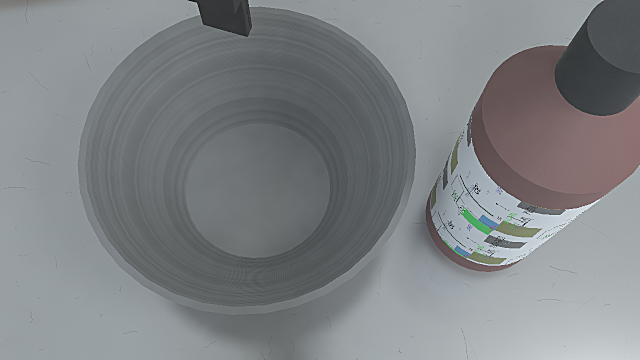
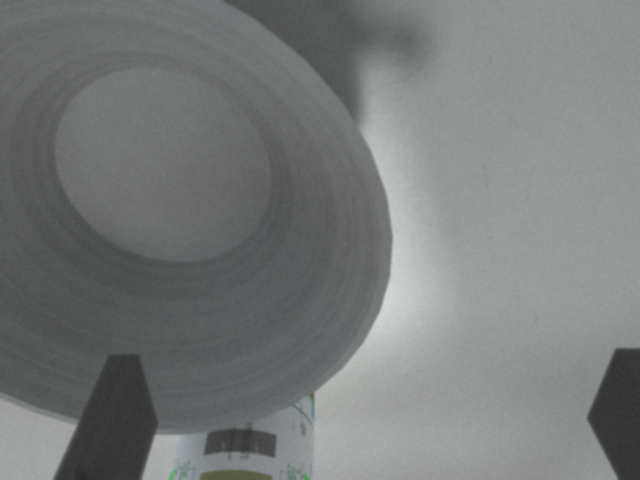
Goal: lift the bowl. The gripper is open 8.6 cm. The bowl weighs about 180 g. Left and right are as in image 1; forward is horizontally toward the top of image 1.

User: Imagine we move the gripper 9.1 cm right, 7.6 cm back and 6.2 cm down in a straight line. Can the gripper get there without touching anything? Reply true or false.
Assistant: false
